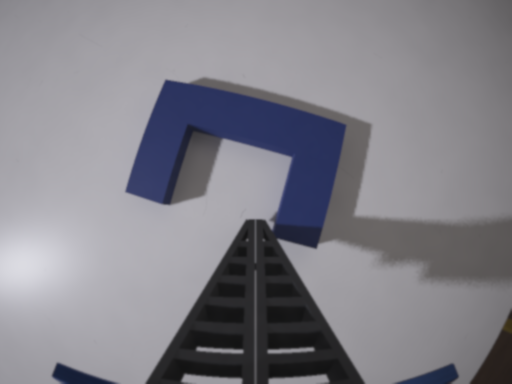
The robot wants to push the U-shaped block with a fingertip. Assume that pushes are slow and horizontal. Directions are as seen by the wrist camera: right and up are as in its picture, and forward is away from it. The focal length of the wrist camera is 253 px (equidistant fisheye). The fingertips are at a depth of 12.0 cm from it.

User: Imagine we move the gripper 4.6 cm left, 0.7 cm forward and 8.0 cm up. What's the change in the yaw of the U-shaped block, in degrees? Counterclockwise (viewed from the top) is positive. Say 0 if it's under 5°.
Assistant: -22

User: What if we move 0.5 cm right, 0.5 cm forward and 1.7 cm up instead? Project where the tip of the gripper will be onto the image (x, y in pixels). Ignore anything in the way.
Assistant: (265, 187)

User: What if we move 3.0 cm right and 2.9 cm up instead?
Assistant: (316, 163)

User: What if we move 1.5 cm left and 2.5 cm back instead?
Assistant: (215, 230)
